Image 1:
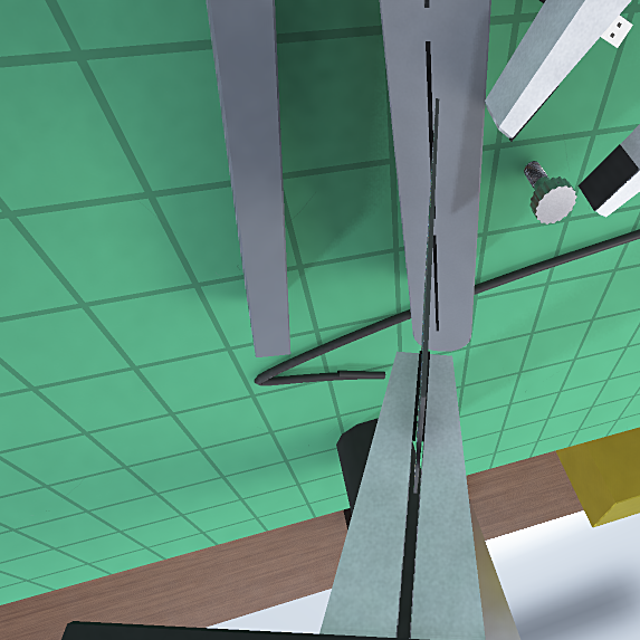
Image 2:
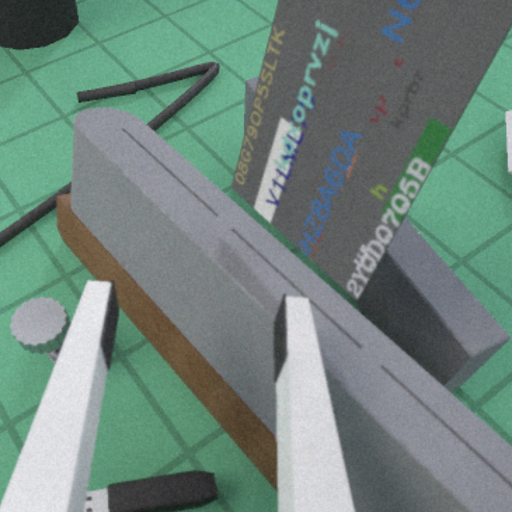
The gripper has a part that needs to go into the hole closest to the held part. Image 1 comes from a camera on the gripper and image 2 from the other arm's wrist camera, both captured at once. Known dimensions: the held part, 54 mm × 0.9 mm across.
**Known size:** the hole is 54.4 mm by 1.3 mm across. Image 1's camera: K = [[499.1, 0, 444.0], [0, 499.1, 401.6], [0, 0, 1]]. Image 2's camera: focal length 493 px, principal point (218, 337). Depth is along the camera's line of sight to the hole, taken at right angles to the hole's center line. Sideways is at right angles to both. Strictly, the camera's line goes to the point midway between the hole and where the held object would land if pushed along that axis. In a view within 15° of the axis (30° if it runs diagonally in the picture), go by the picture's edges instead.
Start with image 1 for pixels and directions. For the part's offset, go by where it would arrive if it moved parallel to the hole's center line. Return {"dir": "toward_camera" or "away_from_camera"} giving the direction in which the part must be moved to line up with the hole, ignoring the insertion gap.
{"dir": "toward_camera"}
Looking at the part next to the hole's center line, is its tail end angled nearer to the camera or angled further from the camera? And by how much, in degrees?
further, 3 degrees
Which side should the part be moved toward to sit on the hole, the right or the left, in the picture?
left
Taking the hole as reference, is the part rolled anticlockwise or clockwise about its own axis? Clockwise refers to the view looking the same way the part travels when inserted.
clockwise
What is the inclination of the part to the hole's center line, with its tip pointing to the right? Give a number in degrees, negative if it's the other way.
-1
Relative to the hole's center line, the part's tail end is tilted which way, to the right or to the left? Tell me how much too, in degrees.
right, 1 degree
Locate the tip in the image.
(431, 188)
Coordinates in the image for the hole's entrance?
(431, 143)
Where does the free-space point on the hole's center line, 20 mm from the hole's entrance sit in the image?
(427, 186)
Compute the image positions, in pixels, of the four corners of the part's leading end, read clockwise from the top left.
(435, 103), (438, 103), (428, 251), (426, 250)
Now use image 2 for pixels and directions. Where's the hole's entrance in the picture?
(292, 284)
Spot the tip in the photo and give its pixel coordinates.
(288, 239)
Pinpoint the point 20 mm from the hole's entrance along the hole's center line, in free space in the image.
(319, 228)
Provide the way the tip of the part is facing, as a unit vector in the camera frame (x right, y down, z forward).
[-0.21, 0.67, 0.71]
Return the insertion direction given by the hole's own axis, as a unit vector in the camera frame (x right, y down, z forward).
[-0.25, 0.65, 0.72]
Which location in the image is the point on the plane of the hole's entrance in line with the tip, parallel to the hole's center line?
(275, 270)
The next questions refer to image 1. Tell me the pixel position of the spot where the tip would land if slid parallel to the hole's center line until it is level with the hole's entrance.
(433, 164)
